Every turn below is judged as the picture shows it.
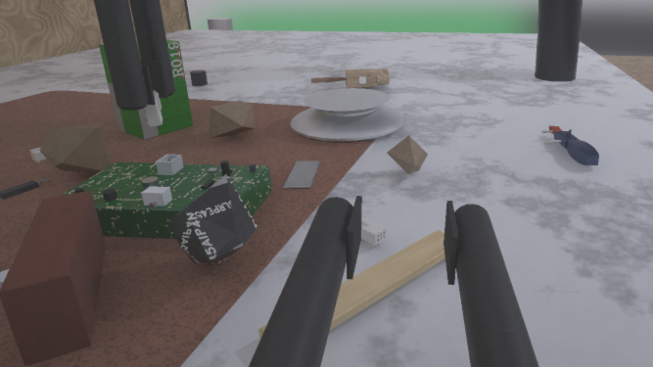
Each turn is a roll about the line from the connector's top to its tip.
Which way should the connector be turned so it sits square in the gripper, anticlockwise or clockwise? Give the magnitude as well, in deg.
Clockwise, 27°
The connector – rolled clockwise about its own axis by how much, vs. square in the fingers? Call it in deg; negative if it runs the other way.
-27
